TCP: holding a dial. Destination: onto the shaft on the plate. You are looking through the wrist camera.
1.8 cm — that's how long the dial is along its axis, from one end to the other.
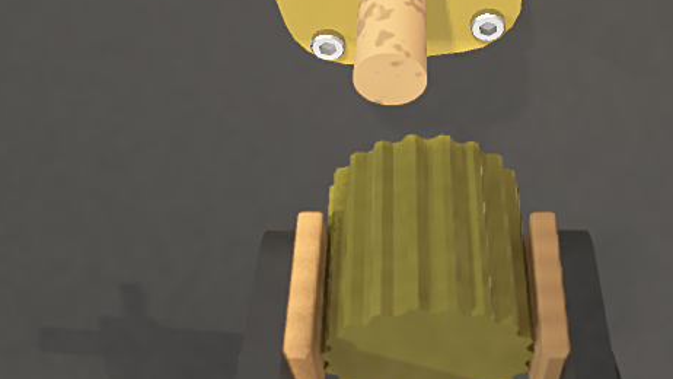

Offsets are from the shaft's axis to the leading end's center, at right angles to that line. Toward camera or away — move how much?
5 mm toward the camera.
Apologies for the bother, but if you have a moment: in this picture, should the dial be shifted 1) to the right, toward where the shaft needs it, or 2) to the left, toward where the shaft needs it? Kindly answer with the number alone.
2
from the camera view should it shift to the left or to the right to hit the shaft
to the left
